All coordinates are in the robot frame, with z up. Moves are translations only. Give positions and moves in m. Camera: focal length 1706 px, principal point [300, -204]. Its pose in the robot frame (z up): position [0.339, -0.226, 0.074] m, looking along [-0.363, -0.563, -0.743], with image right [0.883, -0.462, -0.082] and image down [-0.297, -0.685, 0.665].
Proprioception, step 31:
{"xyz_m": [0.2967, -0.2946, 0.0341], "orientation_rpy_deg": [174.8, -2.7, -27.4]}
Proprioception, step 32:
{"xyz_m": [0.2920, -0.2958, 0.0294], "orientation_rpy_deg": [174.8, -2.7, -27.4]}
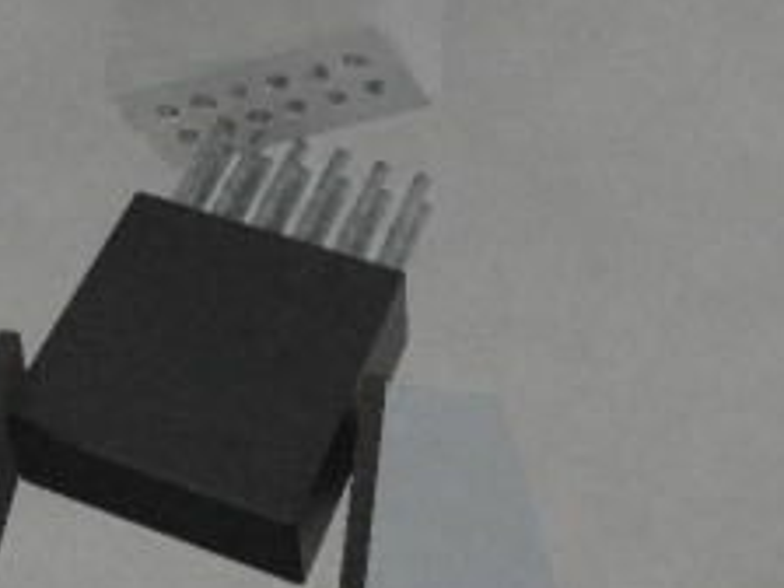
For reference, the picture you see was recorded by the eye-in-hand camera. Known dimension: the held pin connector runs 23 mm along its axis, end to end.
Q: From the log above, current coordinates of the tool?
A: [0.2920, -0.2958, 0.0294]

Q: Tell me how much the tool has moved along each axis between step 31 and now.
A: [-0.0047, -0.0012, -0.0047]
